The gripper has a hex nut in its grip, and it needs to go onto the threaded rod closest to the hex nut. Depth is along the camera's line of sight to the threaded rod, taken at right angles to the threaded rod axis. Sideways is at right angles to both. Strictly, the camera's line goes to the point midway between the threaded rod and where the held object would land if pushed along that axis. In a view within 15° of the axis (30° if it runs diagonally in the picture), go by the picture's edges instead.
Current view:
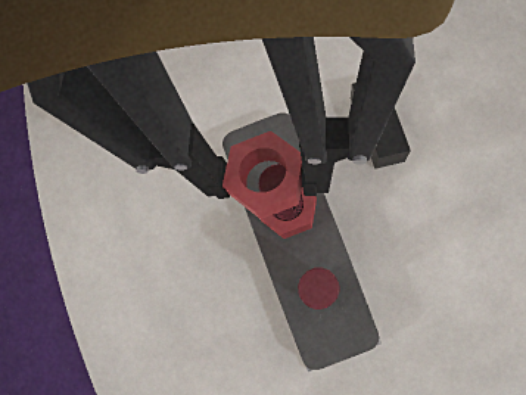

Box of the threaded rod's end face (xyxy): [259, 164, 296, 199]

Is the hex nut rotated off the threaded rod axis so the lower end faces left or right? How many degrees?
0 degrees
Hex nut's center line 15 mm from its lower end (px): (263, 171)
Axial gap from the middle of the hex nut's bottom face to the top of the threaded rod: 8 mm
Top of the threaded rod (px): (277, 182)
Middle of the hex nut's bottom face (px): (268, 181)
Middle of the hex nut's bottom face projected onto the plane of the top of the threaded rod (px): (270, 186)

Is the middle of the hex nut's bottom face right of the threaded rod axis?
No

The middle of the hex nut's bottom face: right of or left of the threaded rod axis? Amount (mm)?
Left, 4 mm

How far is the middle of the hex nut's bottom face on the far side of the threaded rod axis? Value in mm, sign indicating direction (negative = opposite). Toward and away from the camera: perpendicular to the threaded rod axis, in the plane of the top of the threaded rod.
-1
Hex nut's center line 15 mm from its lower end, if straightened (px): (263, 171)
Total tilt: 0 degrees
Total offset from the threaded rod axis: 4 mm
